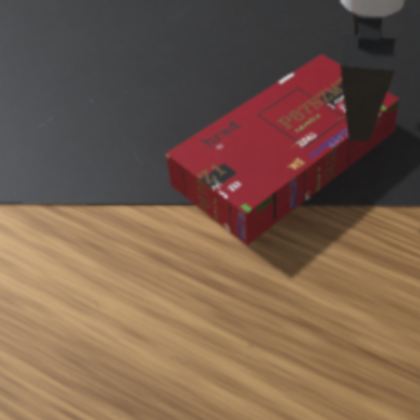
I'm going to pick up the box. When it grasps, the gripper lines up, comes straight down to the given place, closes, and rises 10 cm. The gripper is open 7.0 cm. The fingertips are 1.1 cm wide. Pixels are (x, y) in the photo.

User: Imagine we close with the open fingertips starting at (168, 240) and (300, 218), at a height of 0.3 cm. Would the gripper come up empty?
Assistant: Yes.
